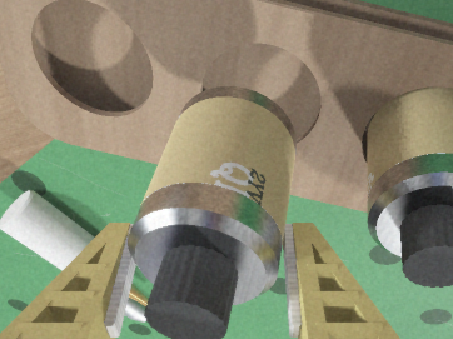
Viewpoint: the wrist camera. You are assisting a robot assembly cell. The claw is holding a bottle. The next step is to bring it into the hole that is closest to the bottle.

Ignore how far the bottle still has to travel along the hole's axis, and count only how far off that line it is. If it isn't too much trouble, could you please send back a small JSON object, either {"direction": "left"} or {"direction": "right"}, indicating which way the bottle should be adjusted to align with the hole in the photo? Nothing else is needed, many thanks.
{"direction": "right"}
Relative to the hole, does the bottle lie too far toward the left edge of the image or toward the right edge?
It lies too far toward the left edge.
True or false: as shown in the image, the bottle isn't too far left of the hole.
False
